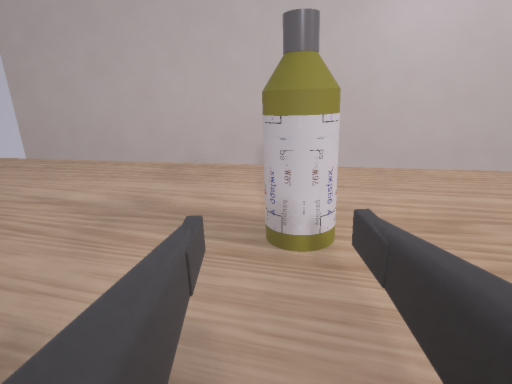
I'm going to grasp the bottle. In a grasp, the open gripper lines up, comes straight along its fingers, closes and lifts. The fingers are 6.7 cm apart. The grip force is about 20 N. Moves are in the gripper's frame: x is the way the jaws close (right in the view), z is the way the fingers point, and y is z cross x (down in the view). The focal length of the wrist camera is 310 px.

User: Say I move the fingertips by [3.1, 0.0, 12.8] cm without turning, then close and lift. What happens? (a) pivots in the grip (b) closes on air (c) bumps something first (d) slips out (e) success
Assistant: e
